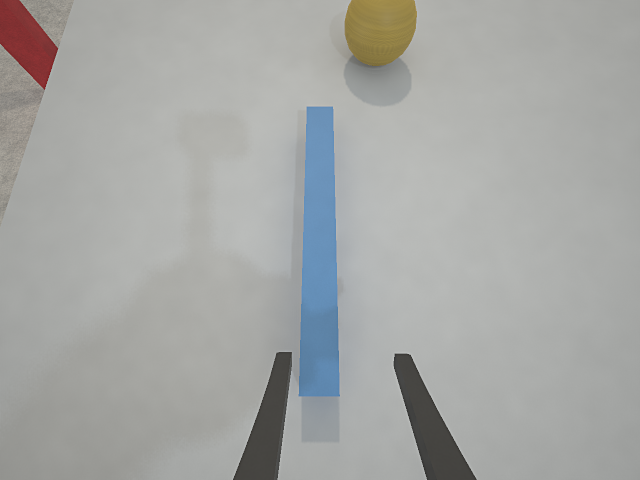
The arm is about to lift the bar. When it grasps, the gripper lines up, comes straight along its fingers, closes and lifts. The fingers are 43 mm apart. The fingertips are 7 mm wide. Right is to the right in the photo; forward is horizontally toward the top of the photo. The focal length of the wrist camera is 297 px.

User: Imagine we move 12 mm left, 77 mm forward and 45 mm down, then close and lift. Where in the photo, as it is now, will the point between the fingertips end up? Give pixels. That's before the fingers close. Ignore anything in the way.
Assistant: (316, 236)

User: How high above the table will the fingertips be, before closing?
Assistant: 19 mm

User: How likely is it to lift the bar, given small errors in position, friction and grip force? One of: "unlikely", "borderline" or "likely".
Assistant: likely

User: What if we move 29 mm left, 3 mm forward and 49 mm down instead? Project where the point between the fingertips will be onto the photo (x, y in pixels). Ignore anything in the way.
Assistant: (286, 357)
